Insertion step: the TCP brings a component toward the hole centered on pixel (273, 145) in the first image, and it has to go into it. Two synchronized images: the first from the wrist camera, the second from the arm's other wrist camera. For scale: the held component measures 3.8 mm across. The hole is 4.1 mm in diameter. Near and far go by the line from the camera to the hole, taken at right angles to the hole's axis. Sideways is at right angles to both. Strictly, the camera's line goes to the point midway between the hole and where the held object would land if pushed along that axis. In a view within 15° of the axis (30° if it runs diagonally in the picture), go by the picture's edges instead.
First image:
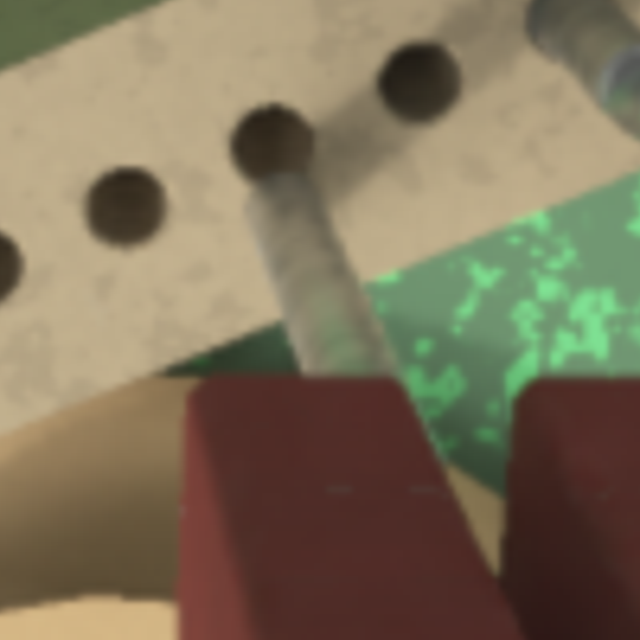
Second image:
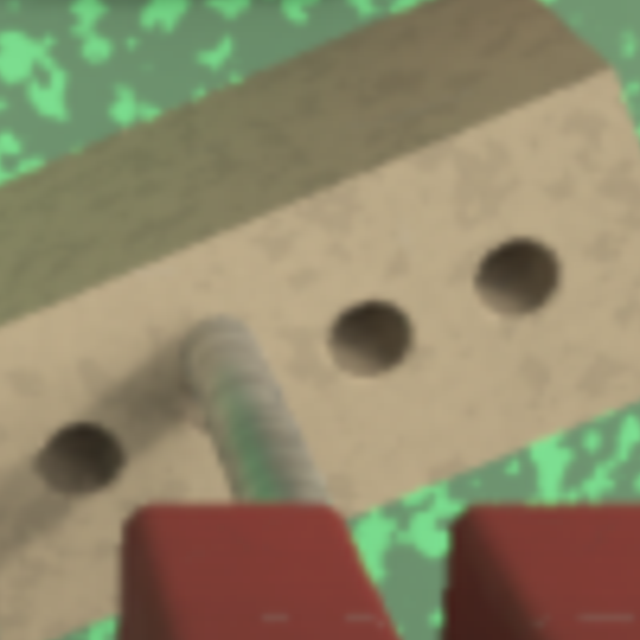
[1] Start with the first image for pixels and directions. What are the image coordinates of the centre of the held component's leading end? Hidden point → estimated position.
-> (282, 206)
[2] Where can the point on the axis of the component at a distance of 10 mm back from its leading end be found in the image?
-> (315, 283)
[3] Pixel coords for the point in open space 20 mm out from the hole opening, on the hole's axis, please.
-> (333, 280)
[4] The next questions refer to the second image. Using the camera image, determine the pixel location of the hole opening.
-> (224, 402)
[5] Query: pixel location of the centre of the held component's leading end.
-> (218, 348)
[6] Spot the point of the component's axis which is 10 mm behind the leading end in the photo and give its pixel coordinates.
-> (251, 427)
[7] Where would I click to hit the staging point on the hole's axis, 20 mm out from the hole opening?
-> (305, 603)
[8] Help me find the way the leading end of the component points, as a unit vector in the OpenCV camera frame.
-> [-0.02, -0.31, 0.95]
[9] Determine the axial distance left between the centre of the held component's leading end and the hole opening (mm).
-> 0.2
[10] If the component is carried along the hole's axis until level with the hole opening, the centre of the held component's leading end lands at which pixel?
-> (217, 346)
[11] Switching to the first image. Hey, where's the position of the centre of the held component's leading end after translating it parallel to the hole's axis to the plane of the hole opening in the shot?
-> (281, 204)
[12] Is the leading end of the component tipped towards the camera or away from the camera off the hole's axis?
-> towards
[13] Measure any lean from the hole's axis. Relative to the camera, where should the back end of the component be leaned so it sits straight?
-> Toward the camera
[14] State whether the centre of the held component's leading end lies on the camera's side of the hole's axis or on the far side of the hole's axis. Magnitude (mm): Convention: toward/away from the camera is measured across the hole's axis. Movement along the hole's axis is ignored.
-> 3.0 mm to the far side
